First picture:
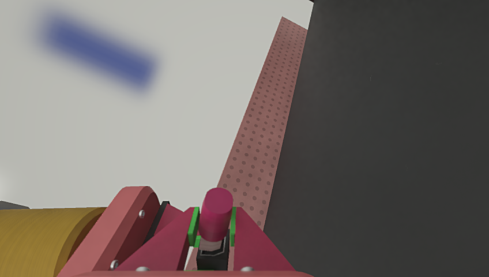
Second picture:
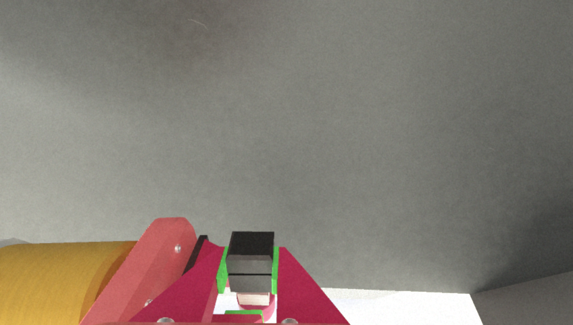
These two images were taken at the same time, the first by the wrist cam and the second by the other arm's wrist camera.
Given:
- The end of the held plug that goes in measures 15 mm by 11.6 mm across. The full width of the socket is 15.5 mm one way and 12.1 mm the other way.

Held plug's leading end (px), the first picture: (210, 239)
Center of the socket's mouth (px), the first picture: (213, 242)
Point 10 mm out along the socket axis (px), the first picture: (213, 231)
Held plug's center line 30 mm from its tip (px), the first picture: (218, 203)
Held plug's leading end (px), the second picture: (254, 283)
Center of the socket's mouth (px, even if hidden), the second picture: (253, 276)
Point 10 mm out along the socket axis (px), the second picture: (255, 288)
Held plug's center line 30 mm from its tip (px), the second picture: (257, 308)
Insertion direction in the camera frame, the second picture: [0.01, -0.86, -0.51]
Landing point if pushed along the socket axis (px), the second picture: (253, 279)
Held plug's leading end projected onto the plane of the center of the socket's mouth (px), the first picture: (211, 242)
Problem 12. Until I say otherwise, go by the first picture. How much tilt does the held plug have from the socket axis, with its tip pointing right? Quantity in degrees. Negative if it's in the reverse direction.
-9.2
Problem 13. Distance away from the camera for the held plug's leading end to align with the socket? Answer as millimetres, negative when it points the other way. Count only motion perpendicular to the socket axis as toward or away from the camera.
-0.4
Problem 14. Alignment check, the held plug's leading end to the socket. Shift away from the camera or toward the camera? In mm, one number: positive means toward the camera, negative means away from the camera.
0.4
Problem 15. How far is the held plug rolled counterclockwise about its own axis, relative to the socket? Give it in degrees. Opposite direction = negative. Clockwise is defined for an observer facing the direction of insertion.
1.5
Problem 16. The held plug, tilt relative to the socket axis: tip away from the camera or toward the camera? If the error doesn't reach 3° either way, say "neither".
neither
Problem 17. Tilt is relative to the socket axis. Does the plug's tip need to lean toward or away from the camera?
It needs to lean toward the camera.
